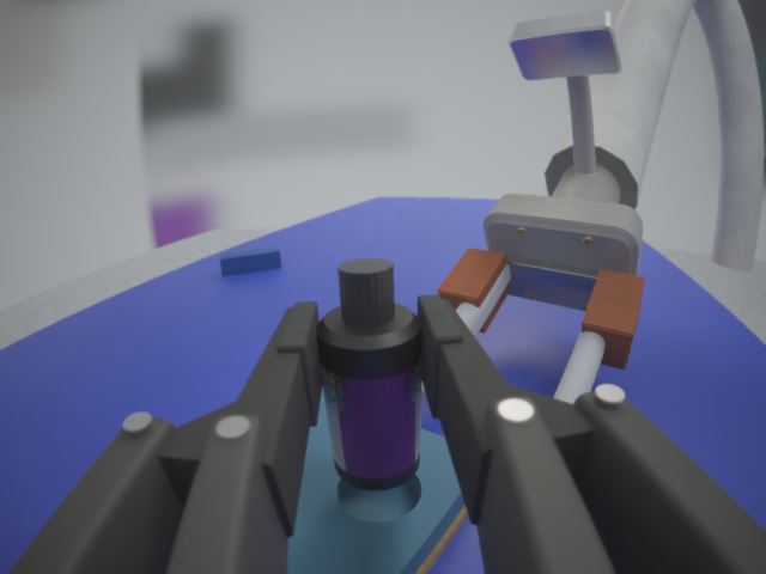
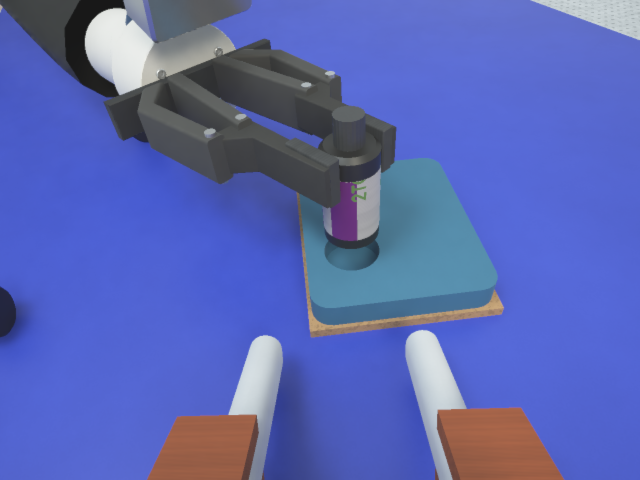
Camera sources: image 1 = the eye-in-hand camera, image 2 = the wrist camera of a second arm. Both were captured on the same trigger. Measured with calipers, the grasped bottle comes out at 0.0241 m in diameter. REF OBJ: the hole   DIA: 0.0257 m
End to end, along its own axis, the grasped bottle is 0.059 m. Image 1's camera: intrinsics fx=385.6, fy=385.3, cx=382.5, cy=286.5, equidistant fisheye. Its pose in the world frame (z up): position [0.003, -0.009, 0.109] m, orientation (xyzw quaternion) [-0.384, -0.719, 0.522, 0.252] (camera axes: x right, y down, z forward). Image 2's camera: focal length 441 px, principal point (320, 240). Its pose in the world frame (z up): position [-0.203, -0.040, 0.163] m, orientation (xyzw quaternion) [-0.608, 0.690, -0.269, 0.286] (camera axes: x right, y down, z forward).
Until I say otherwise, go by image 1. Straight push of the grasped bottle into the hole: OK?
Yes. It's lined up and straight, so slide it straight in.

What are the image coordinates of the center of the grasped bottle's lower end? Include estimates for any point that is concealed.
(377, 464)

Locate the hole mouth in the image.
(379, 489)

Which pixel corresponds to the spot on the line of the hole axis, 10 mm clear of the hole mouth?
(377, 467)

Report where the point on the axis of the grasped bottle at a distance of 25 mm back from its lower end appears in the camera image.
(372, 395)

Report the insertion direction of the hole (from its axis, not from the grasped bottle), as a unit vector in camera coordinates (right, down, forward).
[0.04, 0.94, 0.33]

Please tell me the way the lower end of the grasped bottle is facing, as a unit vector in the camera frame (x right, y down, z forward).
[0.04, 0.94, 0.33]

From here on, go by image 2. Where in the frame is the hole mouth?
(351, 250)

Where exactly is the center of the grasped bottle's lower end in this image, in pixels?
(351, 233)

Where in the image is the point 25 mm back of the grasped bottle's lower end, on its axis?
(350, 188)

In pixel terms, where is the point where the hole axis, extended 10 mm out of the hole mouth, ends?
(351, 234)

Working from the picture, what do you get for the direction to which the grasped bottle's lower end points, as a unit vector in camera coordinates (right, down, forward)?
[0.07, 0.72, 0.69]

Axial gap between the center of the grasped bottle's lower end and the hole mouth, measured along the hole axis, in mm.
11 mm

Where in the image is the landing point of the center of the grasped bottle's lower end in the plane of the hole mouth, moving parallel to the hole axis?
(352, 250)

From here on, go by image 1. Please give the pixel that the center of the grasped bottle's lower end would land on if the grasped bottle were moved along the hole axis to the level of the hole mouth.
(379, 488)
